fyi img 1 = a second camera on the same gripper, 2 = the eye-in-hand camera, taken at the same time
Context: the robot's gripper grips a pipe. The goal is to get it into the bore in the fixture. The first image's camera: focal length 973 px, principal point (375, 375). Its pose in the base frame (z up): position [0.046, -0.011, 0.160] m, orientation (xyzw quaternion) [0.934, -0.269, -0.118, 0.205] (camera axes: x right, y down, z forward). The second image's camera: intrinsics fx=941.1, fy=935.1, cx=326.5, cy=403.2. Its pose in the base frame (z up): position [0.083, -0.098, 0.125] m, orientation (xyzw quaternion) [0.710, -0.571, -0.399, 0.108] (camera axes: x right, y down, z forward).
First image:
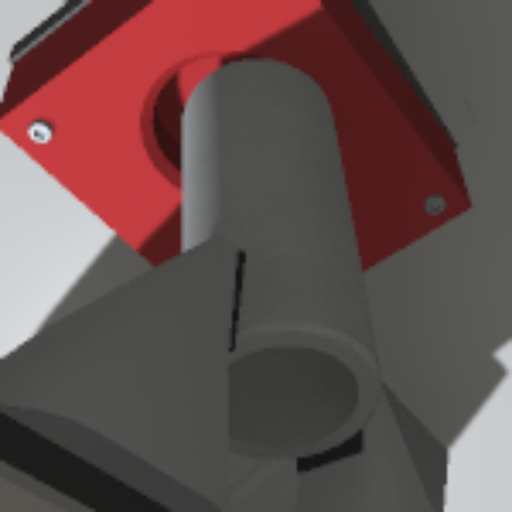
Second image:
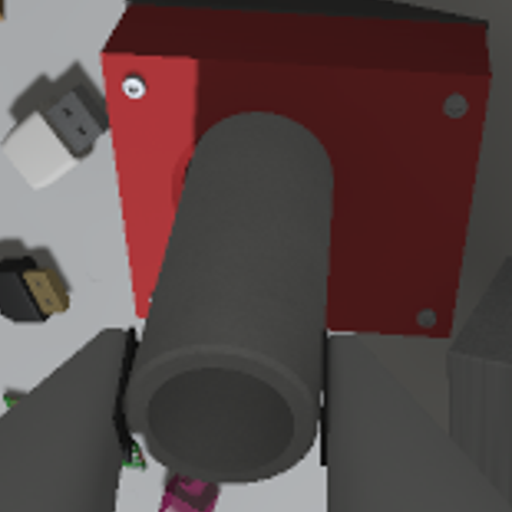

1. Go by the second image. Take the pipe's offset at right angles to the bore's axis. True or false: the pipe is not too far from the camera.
True

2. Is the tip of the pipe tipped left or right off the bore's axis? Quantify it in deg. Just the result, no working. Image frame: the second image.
2 degrees left

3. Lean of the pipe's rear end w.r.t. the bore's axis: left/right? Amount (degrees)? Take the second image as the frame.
2 degrees right
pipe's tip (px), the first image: (258, 128)
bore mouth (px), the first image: (229, 132)
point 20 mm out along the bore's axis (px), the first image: (229, 196)
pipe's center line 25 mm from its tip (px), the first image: (266, 214)
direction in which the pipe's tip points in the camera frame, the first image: [-0.13, -0.72, 0.68]
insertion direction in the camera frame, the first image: [-0.11, -0.71, 0.70]
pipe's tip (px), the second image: (261, 179)
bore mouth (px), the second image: (251, 198)
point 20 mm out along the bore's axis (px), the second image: (237, 258)
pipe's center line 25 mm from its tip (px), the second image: (248, 254)
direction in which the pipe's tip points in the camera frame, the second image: [0.03, -0.68, 0.73]
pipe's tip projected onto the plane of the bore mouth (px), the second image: (262, 176)
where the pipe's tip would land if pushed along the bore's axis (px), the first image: (258, 125)
